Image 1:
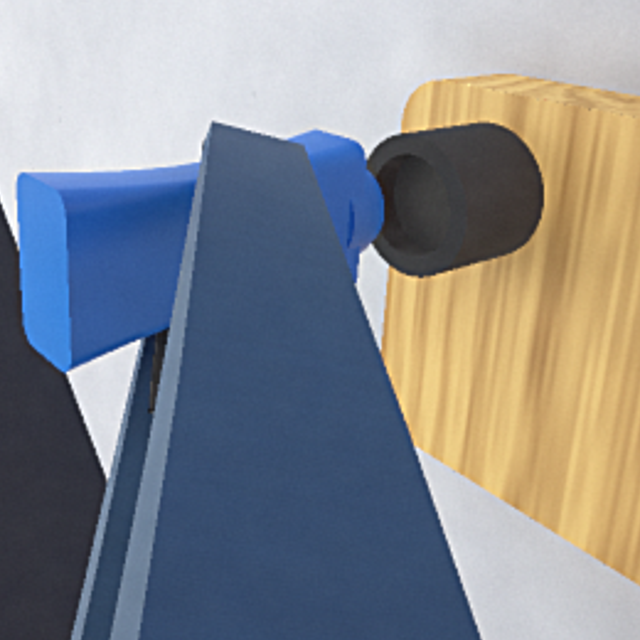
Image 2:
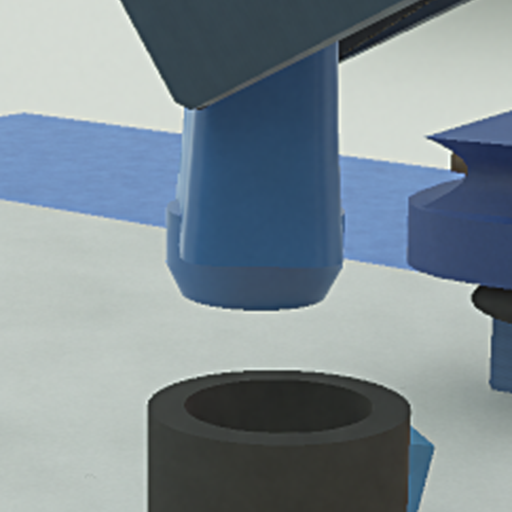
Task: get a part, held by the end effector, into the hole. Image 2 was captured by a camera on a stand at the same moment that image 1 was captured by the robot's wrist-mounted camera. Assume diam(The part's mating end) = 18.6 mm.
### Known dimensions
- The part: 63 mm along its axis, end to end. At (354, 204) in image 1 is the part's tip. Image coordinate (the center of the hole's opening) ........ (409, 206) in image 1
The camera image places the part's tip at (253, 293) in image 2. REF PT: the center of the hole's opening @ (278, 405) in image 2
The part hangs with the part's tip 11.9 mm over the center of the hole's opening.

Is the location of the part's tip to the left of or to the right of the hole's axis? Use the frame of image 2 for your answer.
Left
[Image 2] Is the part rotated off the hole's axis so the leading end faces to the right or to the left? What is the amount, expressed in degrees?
Left, 1°
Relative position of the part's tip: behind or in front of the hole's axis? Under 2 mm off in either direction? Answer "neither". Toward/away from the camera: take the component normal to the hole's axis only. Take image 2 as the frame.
neither
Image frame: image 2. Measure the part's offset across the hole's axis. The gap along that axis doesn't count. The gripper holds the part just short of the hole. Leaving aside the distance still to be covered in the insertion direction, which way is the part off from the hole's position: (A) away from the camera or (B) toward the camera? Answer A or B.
A
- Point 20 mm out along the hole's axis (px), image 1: (331, 222)
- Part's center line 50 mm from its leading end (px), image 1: (120, 255)
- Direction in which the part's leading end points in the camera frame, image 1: [0.80, -0.17, 0.58]
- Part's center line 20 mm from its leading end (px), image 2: (259, 102)
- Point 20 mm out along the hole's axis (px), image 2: (281, 219)
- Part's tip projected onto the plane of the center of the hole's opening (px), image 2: (251, 401)
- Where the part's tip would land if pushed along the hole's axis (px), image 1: (399, 195)
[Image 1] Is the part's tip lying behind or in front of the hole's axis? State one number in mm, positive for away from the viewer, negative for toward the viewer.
2.0
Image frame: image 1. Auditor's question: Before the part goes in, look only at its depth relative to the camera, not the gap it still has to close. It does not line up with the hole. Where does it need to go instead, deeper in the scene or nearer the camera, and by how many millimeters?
Nearer the camera, 2.0 mm
